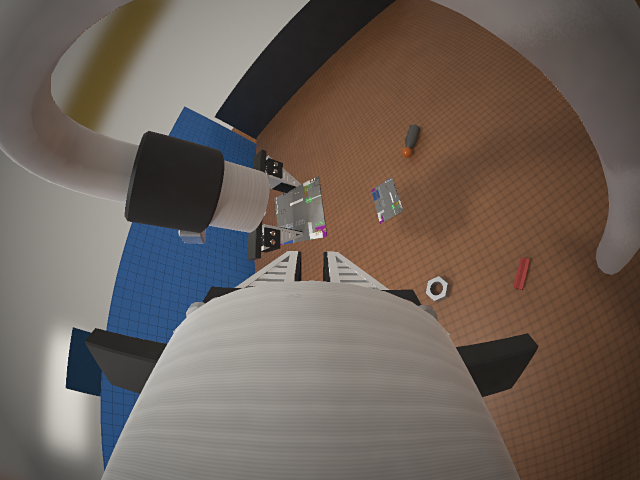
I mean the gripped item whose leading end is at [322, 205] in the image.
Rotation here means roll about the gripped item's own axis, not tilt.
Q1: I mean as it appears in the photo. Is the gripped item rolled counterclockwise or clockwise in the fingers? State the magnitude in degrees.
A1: Counterclockwise, 12°
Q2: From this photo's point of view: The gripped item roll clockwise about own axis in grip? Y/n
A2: No
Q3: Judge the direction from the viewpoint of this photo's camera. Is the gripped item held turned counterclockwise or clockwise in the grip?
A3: Counterclockwise
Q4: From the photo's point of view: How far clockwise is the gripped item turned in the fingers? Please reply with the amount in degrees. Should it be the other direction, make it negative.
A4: -12
